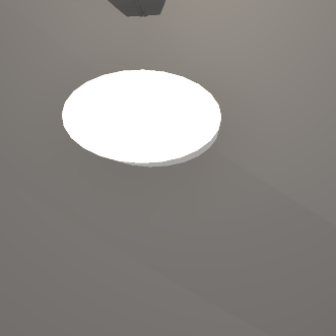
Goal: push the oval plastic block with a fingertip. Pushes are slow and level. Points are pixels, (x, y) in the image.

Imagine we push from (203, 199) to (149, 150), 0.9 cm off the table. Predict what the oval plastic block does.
It slides, and turns clockwise by about 10° (seen from above).
